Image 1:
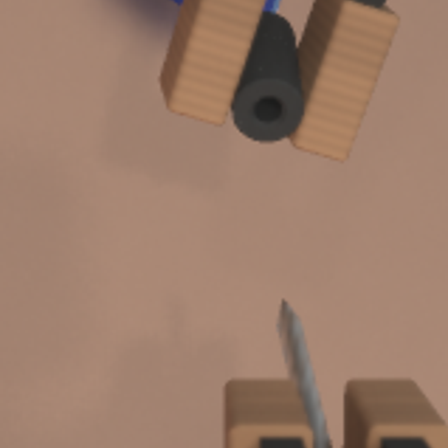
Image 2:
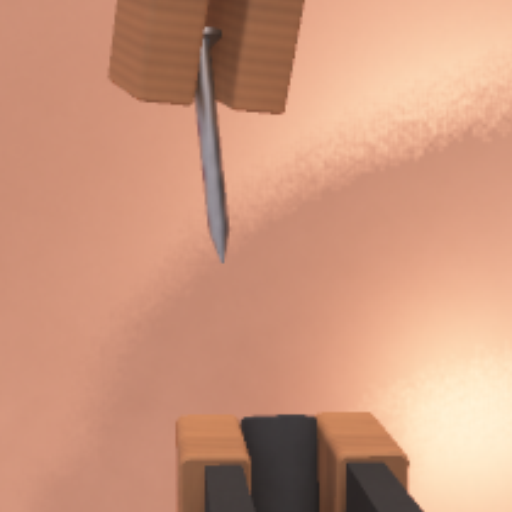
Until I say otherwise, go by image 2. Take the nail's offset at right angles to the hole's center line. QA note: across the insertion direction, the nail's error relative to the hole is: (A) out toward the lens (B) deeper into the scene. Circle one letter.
B
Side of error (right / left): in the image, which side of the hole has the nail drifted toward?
Left
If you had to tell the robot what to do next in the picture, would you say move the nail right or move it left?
I'd say move it right.
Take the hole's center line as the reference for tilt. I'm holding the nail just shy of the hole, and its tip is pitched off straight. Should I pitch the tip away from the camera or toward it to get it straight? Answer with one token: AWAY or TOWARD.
TOWARD
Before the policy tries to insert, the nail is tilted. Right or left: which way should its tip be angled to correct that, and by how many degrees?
Left, 4.7 degrees
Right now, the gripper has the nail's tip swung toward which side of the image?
Right
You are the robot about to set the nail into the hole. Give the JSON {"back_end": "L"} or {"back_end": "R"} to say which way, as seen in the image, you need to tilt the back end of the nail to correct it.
{"back_end": "R"}
